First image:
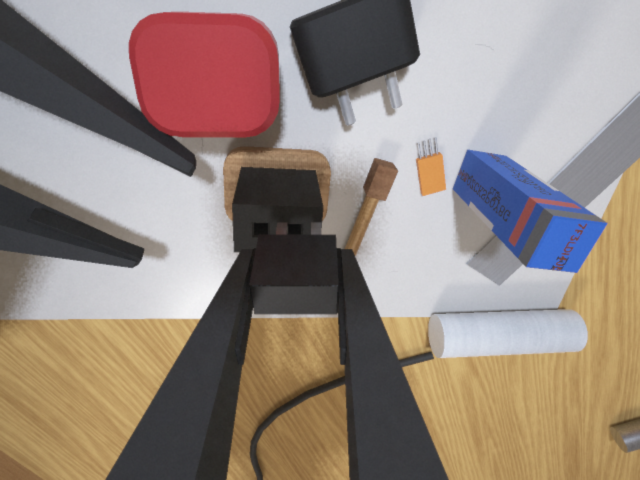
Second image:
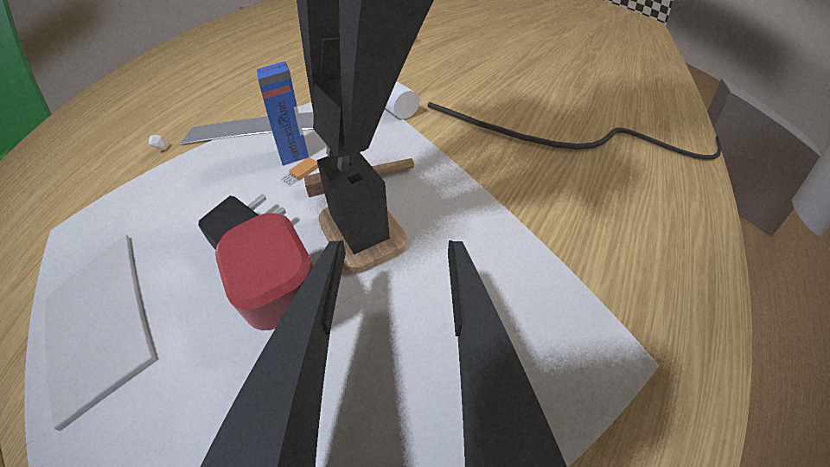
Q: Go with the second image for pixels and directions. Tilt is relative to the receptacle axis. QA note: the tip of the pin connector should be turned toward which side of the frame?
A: Right

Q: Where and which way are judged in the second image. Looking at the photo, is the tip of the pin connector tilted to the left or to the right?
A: To the left.

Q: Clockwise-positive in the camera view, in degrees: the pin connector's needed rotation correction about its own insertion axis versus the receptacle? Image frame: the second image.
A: 5°

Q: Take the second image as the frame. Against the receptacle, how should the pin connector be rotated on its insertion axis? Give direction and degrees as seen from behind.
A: Clockwise 5°

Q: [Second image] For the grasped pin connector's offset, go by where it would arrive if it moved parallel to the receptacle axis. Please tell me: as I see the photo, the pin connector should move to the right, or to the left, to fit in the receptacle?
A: To the right

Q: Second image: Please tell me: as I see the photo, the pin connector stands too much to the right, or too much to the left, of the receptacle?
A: Too much to the left

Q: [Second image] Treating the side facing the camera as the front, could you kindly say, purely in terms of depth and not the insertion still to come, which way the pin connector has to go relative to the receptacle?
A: Toward the front
